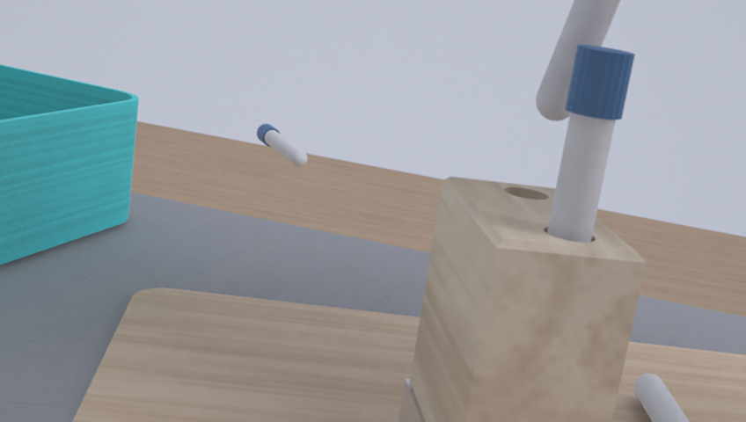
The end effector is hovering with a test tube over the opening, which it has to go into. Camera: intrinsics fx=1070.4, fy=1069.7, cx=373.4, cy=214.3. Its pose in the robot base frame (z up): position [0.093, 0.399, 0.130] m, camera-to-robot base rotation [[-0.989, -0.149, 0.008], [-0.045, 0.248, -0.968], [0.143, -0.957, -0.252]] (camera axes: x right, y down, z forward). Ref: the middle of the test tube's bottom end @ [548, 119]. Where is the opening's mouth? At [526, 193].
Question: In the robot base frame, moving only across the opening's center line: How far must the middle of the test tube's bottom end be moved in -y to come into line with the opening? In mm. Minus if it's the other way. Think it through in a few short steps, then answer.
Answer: Move right ≈ -2.0 mm, along [-0.99, 0.14, 0.00]
Move away from the camera ≈ 12.8 mm, along [-0.14, -0.99, 0.00]
y: -2.0 × 0.14 + 12.8 × -0.99 = -13.0 mm
=> 13.0
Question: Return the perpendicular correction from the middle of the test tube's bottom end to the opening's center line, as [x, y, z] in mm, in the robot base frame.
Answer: [0.2, -13.0, 0.0]
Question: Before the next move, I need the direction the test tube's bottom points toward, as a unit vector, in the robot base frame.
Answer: [0.19, -0.07, -0.98]
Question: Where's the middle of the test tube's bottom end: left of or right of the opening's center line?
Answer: right
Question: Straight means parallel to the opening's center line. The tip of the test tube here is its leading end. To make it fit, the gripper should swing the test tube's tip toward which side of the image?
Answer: Right
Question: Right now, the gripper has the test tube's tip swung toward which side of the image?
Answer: Left
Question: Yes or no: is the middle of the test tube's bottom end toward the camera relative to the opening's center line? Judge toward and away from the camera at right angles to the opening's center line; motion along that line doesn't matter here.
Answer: yes
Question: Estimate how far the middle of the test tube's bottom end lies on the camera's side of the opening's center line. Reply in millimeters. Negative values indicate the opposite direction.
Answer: 12.8
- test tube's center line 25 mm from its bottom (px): [592, 11]
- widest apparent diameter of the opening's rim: 46 px
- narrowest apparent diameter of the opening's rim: 10 px
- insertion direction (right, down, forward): [-0.14, 0.96, 0.25]
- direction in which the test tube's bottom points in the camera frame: [-0.32, 0.89, 0.32]
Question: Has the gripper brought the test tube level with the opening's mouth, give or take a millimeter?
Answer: no
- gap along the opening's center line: 20.2 mm
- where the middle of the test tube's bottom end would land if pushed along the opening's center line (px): [532, 206]
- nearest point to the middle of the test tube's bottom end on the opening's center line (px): [541, 109]
